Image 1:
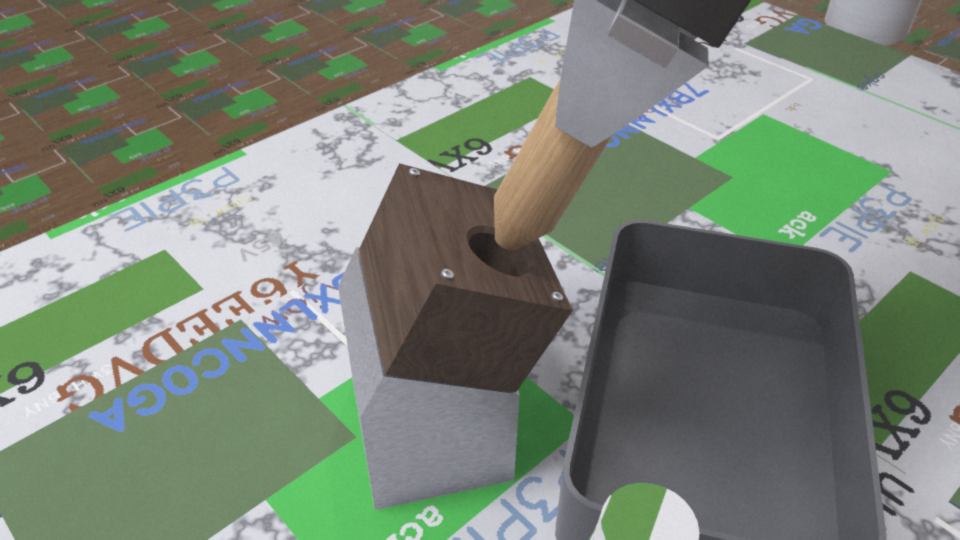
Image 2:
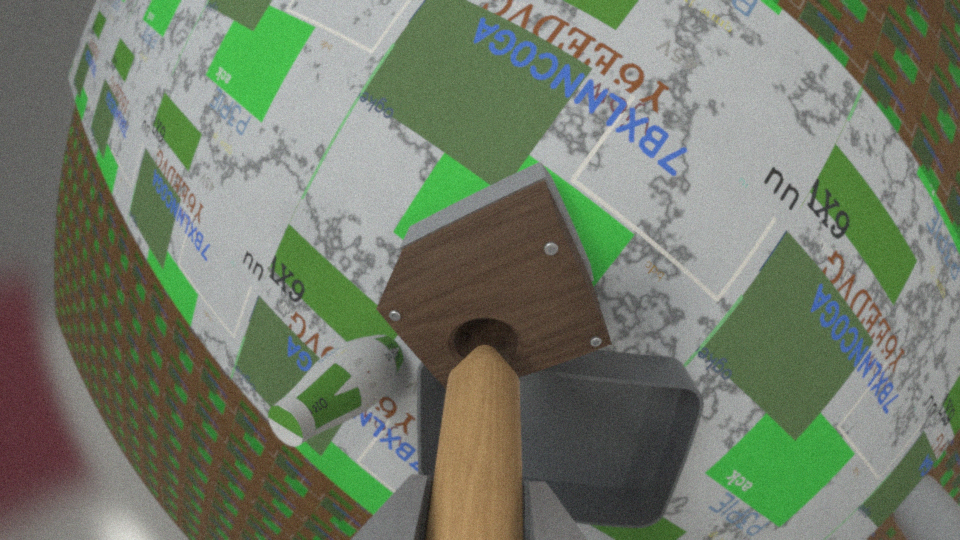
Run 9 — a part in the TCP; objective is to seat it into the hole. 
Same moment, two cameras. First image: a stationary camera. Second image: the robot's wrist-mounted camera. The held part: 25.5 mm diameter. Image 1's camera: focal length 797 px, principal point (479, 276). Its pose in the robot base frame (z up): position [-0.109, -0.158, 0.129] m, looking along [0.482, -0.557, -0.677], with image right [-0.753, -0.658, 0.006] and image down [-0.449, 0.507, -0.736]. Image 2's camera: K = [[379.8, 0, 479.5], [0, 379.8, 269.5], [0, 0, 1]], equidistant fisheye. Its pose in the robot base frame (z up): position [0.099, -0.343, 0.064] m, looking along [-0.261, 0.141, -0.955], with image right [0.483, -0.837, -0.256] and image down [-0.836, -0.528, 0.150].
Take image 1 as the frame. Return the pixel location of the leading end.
(506, 242)
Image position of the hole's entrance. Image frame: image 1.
(501, 250)
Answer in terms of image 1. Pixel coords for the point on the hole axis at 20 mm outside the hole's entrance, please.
(525, 210)
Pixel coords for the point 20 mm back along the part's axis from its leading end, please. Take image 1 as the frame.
(530, 201)
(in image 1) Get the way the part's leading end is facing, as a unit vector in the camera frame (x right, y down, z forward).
[-0.43, 0.73, 0.53]
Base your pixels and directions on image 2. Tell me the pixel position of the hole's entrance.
(485, 346)
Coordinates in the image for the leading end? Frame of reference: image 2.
(485, 353)
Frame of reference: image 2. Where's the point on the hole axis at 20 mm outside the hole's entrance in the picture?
(483, 385)
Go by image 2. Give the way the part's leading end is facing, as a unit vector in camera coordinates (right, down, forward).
[0.05, -0.53, 0.84]
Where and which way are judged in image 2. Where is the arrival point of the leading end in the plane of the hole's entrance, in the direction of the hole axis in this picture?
(485, 346)
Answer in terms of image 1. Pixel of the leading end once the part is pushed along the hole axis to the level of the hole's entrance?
(501, 250)
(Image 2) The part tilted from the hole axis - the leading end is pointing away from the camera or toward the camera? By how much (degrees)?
0°
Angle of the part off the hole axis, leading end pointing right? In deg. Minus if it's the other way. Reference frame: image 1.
0
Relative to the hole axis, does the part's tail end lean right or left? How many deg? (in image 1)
0°
